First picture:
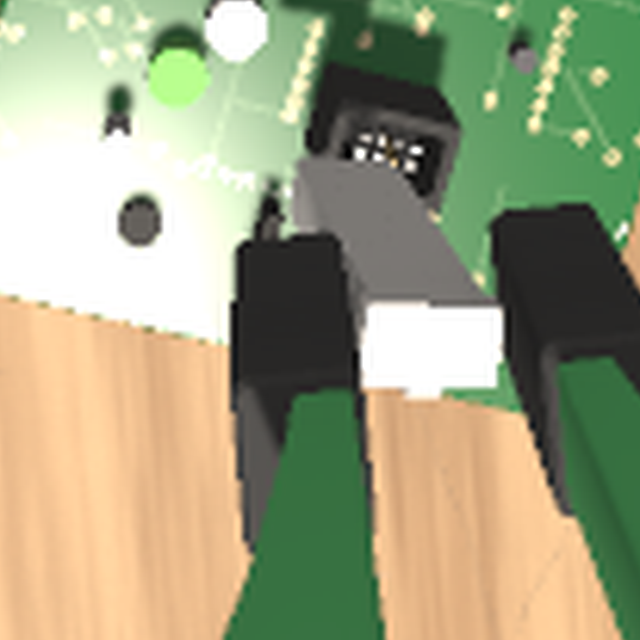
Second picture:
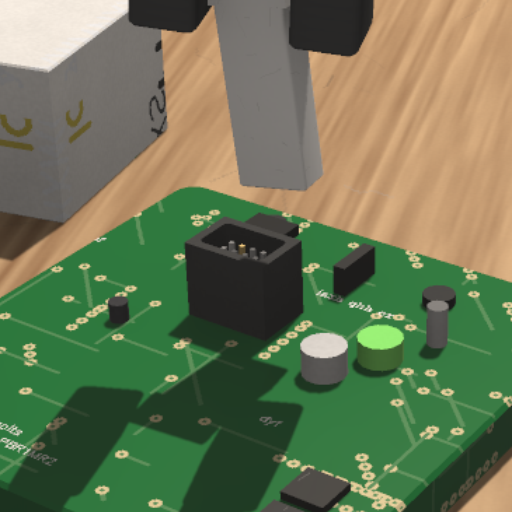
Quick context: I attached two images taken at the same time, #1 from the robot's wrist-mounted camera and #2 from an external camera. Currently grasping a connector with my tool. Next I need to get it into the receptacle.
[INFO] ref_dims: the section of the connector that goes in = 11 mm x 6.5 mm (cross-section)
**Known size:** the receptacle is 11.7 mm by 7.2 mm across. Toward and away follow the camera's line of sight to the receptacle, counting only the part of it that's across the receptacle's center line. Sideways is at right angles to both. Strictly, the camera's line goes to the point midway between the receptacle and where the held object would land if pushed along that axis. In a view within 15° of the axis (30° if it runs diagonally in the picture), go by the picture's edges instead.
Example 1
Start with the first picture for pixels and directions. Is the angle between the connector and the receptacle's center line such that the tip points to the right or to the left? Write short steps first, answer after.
Tip at [342, 188]
20 mm back along its center line: [399, 287]
If it were straight, that would be at [374, 281]
The difference has a component of 21.0 px to the right
At about 11.1 px/mm, that's 21.0 / 11.1 = 1.9 mm
Its tail end leans asin(1.9 / 20) = 5° that way, so its tip points to the left
So: Left
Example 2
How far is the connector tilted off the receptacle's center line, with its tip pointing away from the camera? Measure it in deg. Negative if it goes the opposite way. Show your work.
If it were straight, the connector would be seen about 25° from end-on
It's seen about 30° from end-on
Its tail end leans 30 - 25 = 5° further from the camera, so its tip points nearer to the camera
So: -5
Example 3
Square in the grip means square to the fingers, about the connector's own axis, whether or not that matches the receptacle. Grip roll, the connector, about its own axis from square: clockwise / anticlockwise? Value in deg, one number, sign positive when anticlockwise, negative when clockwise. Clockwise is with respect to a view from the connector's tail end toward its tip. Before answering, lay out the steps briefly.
Across its tip, its midline runs from [291, 186] to [392, 189]
Square in the fingers, that would run from [291, 198] to [392, 177]
So it's rolled about 14° clockwise
So: -14
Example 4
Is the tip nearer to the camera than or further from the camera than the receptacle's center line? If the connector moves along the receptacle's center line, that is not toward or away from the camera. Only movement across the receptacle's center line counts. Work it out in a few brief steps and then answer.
The first picture: tip at [342, 188], receptacle at [390, 157]
The second picture: tip at [282, 180], receptacle at [243, 241]
Let g be the gap along the axis, d the offset away from the first picture's camera, and s the offset to the right in the first picture
s ≈ -6.1 mm
In the first picture it looks 0.6 mm out along the axis: 0.42 g + 0.91 d + 0.04 s = 0.6
In the second picture it looks 8.7 mm out along the axis: 0.88 g + 0.48 d = 8.7
Solving: g = 12.5 mm, d = -4.9 mm
So: Nearer
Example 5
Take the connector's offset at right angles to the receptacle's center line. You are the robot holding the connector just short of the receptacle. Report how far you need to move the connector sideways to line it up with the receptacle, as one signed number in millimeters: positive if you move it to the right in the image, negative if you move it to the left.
+6.1 mm
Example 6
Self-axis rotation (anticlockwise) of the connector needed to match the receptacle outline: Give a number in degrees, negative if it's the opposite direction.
-9
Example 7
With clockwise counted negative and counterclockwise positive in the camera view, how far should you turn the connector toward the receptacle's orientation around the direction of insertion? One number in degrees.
-9°
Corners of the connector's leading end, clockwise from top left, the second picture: [238, 186], [259, 169], [325, 174], [305, 192]
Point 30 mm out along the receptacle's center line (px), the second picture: [234, 58]
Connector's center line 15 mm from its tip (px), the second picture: [268, 84]
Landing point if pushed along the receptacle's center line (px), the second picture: [284, 254]
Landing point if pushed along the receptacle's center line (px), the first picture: [326, 141]
